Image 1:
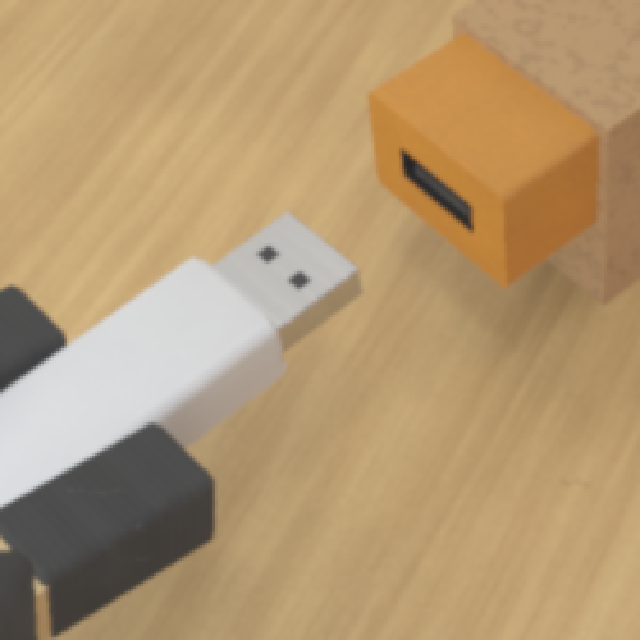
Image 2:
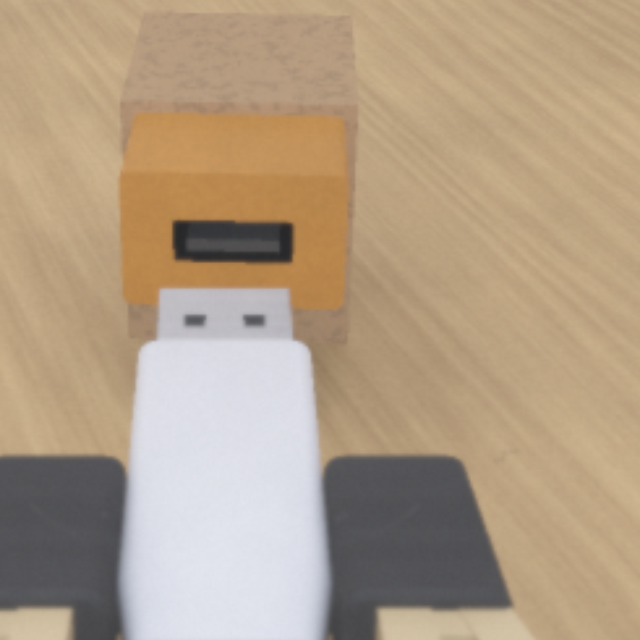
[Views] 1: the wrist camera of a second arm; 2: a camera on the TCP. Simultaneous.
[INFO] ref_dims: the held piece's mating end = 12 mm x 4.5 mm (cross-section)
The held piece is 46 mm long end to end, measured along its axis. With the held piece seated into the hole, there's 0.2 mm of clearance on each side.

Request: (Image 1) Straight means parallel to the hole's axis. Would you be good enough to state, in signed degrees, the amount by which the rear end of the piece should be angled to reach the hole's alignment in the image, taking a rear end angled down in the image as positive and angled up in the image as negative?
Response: -2°
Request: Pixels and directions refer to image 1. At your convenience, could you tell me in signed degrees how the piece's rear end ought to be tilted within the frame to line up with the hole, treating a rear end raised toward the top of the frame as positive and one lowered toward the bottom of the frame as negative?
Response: +2°
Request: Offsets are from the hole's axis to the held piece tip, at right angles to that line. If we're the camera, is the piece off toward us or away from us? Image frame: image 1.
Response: toward us
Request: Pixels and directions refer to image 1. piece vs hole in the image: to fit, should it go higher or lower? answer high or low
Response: low
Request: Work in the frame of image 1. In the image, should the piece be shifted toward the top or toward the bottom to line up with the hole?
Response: Toward the bottom
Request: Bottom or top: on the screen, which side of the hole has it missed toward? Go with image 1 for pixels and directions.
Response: top
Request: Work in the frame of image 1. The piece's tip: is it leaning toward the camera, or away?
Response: away
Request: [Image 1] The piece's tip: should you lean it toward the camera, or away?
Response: toward
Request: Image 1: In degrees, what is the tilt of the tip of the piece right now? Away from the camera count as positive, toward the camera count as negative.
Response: +2°
